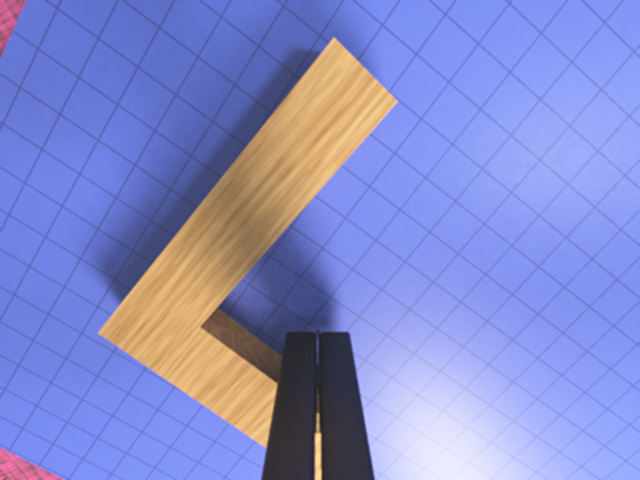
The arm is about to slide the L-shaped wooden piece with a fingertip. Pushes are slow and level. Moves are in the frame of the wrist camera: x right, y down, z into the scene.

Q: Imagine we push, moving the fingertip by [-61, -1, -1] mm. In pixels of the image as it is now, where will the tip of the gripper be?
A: [174, 350]

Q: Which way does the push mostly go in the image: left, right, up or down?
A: left

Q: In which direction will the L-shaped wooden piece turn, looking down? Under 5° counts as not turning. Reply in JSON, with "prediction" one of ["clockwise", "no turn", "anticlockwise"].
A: {"prediction": "clockwise"}
